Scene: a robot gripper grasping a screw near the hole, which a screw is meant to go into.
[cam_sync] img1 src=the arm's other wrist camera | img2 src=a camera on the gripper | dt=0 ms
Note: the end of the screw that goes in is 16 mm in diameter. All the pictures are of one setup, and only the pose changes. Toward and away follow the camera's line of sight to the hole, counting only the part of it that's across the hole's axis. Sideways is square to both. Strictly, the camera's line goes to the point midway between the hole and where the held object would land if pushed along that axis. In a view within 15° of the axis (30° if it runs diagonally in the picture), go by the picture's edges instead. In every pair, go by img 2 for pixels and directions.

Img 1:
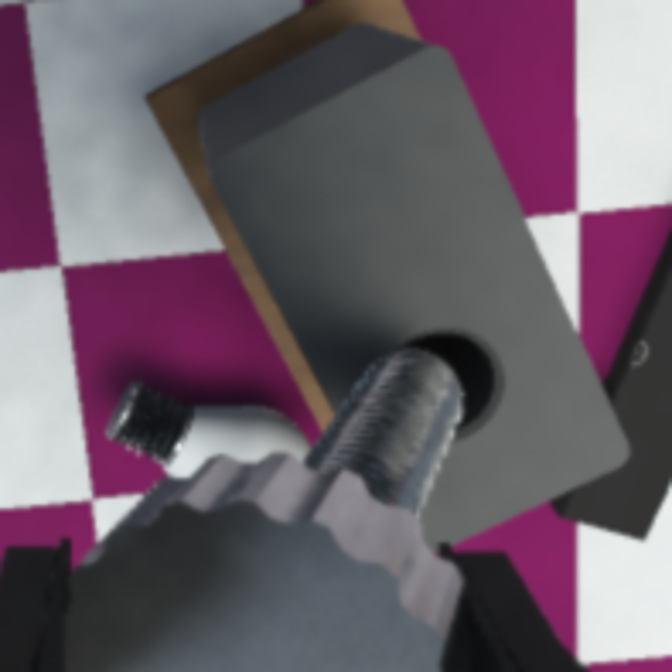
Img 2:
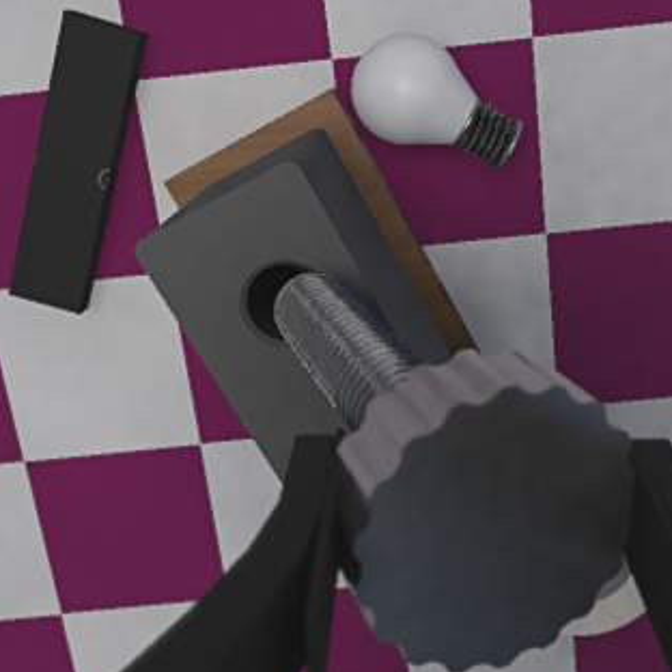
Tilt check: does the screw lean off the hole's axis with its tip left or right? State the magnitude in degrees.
Left, 20°
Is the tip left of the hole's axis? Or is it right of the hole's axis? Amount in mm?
Right, 5 mm
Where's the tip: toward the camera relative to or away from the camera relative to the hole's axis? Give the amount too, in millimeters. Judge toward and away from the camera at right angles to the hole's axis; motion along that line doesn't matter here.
Toward, 2 mm
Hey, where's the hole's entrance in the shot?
[286, 304]
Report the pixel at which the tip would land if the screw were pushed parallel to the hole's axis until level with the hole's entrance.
[312, 302]

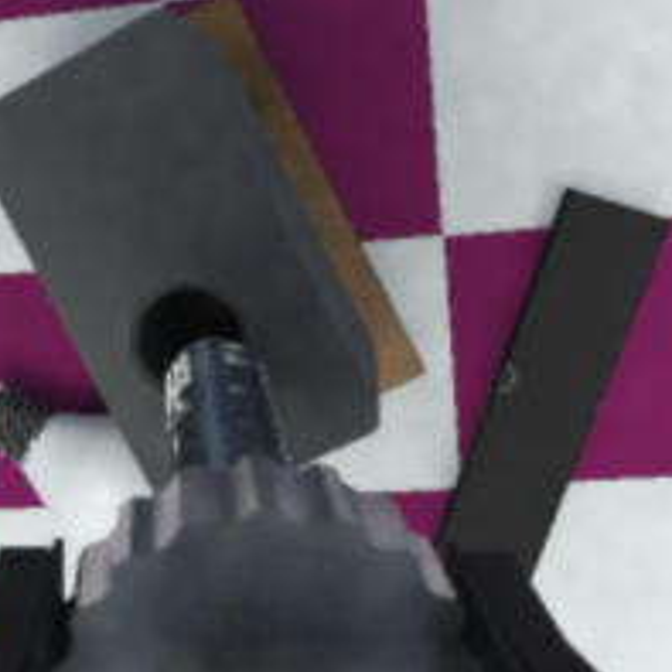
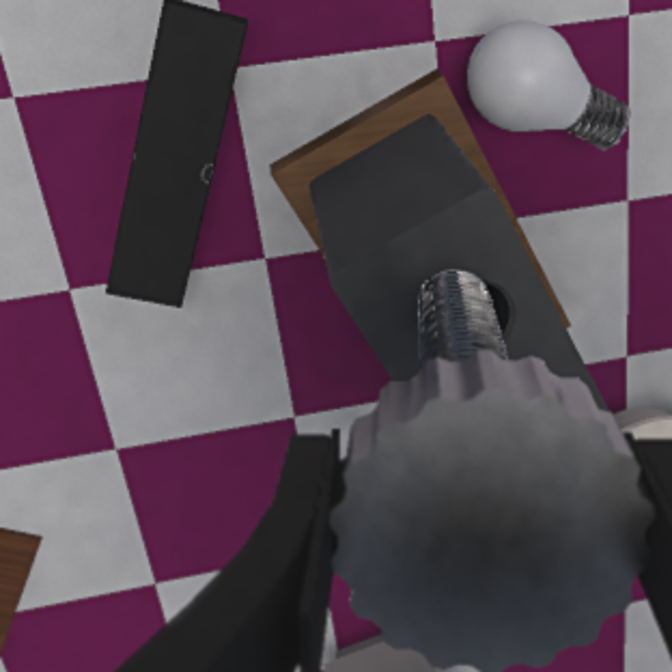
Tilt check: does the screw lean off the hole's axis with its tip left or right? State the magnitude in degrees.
Right, 5°
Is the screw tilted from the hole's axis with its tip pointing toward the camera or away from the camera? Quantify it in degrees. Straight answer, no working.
Away, 11°
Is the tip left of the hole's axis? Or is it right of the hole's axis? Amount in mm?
Left, 2 mm
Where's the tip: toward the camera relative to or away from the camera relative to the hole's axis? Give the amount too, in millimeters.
Toward, 7 mm
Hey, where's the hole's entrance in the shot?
[473, 319]
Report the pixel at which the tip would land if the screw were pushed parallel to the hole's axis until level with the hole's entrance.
[451, 297]

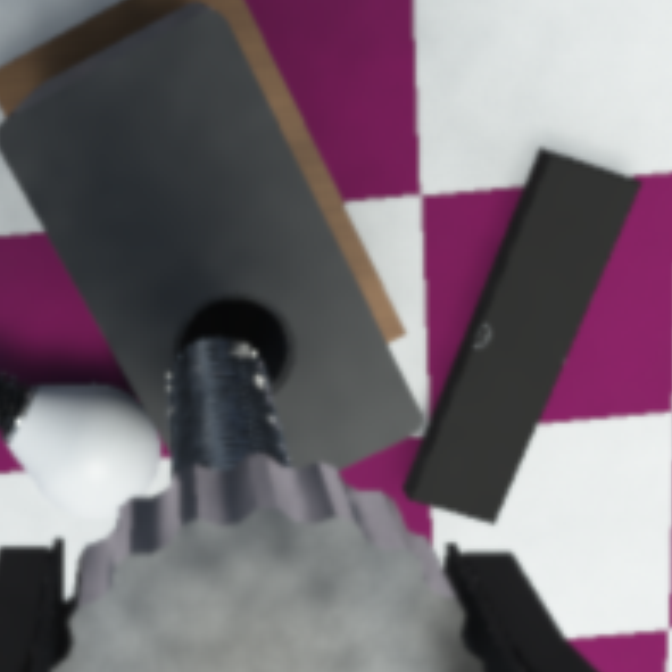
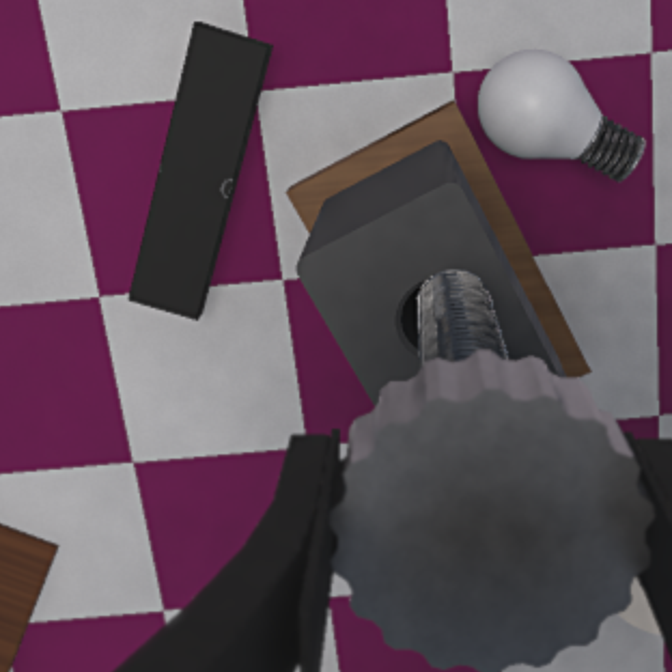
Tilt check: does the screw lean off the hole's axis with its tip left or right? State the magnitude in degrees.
0°
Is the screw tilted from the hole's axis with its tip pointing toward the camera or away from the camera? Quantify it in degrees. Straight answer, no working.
0°
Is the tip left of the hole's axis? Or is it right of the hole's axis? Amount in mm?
Right, 3 mm
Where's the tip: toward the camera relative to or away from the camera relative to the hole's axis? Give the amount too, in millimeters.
Toward, 4 mm
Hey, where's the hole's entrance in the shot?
[440, 320]
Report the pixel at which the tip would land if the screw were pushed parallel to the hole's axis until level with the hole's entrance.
[453, 300]

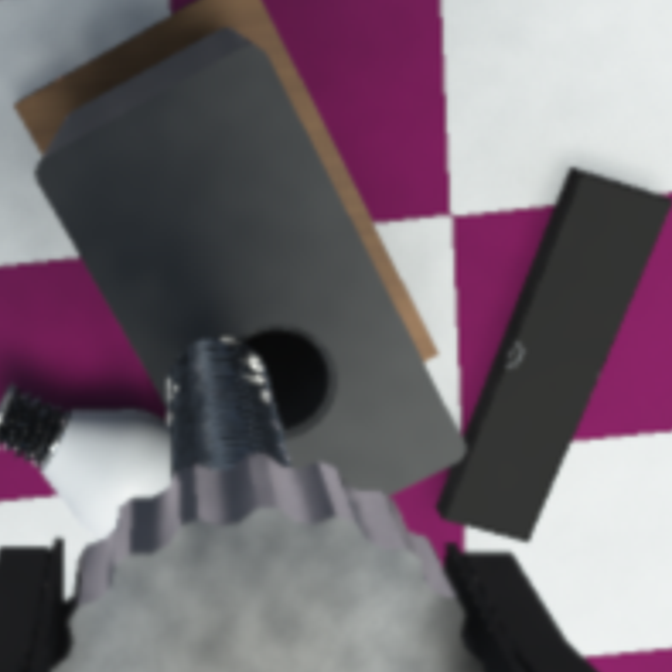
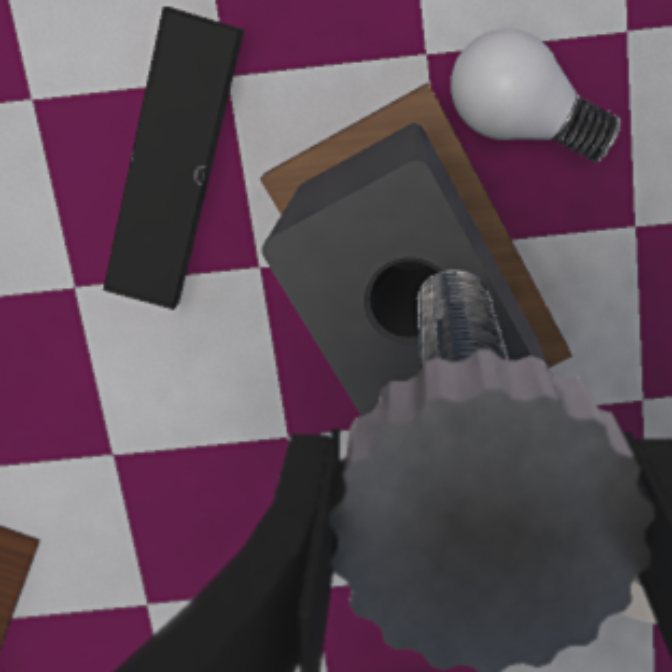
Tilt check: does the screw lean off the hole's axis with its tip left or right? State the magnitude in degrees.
0°
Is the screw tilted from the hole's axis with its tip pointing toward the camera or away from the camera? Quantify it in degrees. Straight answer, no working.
0°
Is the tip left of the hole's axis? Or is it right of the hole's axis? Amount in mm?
Right, 9 mm
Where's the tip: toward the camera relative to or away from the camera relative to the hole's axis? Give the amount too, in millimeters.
Away, 1 mm
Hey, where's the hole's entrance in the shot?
[409, 301]
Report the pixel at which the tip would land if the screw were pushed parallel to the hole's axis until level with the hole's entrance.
[454, 302]

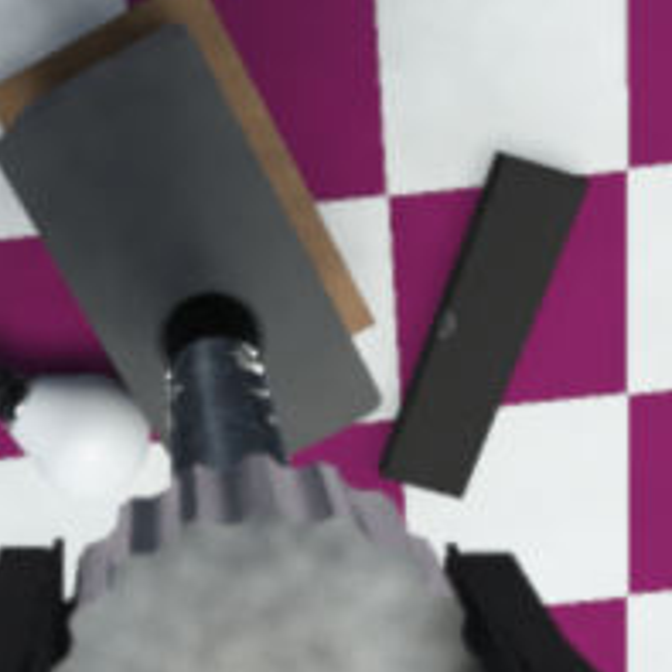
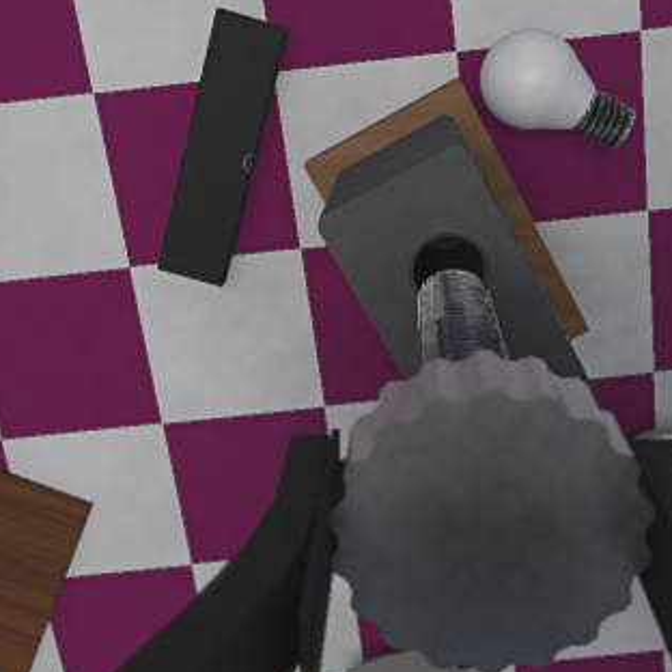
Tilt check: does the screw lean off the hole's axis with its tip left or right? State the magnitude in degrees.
0°
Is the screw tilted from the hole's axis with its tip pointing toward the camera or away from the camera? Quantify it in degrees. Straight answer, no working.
0°
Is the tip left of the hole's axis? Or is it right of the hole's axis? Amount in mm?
0 mm
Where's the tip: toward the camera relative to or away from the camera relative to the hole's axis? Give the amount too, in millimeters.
0 mm
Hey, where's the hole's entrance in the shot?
[449, 272]
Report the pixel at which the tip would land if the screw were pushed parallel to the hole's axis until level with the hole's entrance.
[449, 272]
